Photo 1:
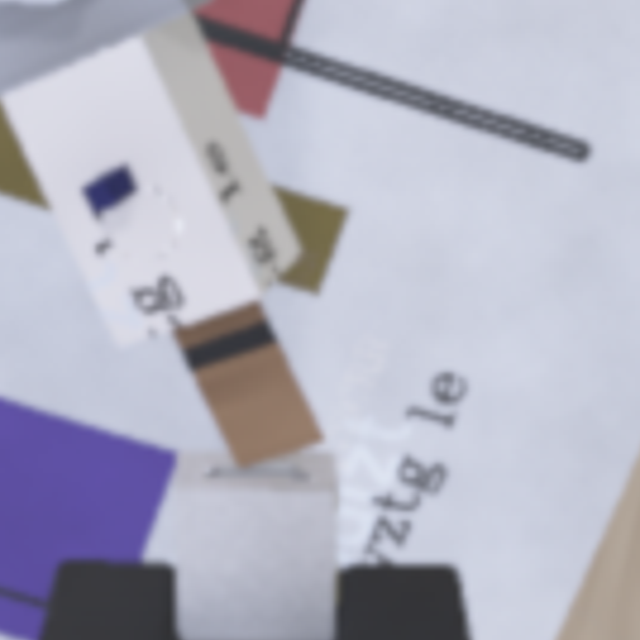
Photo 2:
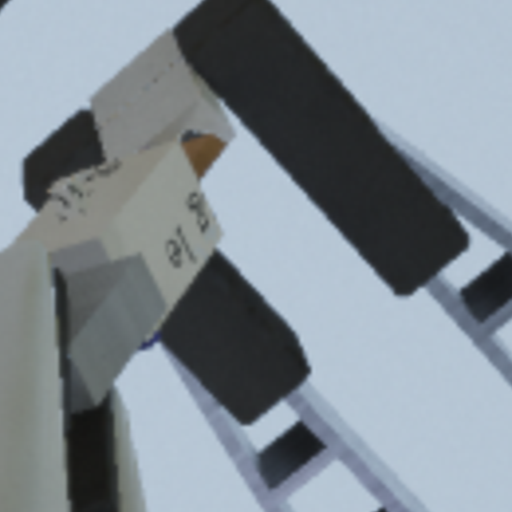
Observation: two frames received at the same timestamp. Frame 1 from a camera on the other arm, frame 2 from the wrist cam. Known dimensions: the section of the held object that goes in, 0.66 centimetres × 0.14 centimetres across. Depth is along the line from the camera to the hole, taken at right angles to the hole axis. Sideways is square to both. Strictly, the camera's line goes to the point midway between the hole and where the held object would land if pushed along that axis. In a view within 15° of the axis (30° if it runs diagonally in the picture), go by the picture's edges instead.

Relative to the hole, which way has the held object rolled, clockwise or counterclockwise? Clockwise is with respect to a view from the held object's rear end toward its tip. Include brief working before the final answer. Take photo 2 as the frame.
Across its tip, its midline runs from (189, 140) to (196, 154)
Matched to the hole, that would run from (187, 141) to (197, 153)
So it's rolled about 15° clockwise
Final answer: Clockwise
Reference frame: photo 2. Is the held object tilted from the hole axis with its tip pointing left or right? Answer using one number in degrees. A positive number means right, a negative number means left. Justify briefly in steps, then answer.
Tip at (192, 147)
20 mm back along its center line: (107, 254)
If it were straight, that would be at (226, 228)
The difference has a component of 120.6 px left
At about 13.03 px/mm, that's 120.6 / 13.03 = 9.3 mm
Its rear end leans asin(9.3 / 20) = 28° that way, so its tip points right
Final answer: 28
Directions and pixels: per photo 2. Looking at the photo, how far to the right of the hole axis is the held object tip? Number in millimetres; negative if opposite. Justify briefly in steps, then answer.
Tip at (192, 147), hole at (173, 155)
Gap along the axis ≈ 1.5 mm
Pushed straight in, it lands at (190, 142)
Its miss has a component of 20.7 px right
Scale that way ≈ 11.7 px/mm
Offset = 20.7 / 11.7 = 1.8 mm
Final answer: 1.8
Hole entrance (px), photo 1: (256, 470)
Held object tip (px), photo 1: (285, 451)
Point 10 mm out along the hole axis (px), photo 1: (256, 334)
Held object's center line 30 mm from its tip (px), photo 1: (85, 28)
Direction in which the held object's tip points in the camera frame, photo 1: [0.41, 0.91, 0.02]
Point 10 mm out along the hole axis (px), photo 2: (188, 193)
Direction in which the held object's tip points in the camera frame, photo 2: [0.39, -0.51, 0.77]
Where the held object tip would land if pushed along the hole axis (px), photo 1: (285, 471)
